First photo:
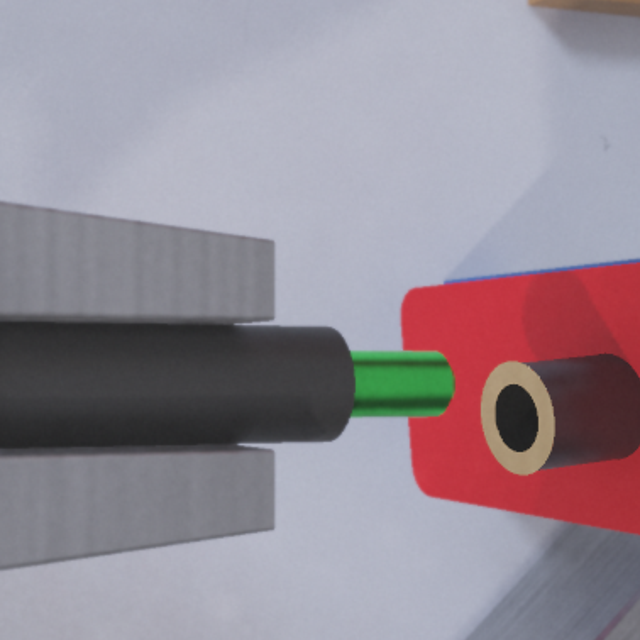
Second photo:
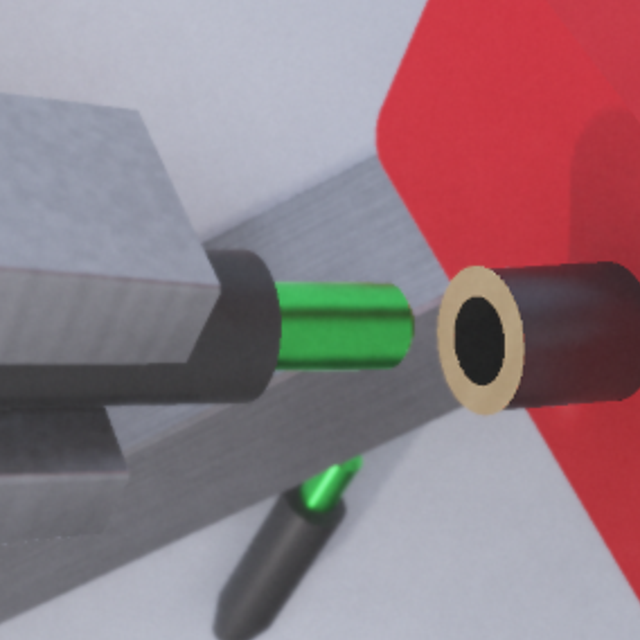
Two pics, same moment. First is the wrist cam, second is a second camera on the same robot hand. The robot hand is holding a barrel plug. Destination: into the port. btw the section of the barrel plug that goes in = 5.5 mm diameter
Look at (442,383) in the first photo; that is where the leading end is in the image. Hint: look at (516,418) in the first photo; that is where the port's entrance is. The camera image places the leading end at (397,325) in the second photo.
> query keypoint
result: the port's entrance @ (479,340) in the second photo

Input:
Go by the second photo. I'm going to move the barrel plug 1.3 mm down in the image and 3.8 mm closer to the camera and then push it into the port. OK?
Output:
No. That move goes the wrong way. Swing the barrel plug's rear end 3.3° down in the image and 4.1° farther from the camera, pivoting on its leading end. Move the barrel plug 1.3 mm down in the image and 3.8 mm farther from the camera. Then push it straight in.

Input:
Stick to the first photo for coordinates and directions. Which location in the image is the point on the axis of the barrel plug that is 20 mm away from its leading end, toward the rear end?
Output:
(223,384)

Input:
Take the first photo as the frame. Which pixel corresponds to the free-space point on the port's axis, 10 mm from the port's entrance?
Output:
(417,430)

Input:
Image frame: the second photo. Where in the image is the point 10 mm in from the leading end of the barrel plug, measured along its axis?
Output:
(256,326)

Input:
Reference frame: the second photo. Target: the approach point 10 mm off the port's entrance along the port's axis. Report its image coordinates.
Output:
(343,350)

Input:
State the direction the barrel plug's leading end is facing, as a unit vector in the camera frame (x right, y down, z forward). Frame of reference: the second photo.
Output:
[0.95, 0.00, 0.33]

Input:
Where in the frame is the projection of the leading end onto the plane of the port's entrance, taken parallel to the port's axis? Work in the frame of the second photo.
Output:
(511,317)

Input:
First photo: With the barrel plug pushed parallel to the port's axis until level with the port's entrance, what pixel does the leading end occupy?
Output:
(524,374)

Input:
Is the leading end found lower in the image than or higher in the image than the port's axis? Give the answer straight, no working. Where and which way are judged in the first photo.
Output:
higher

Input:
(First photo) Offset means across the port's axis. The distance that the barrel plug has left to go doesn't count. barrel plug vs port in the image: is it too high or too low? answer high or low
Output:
high
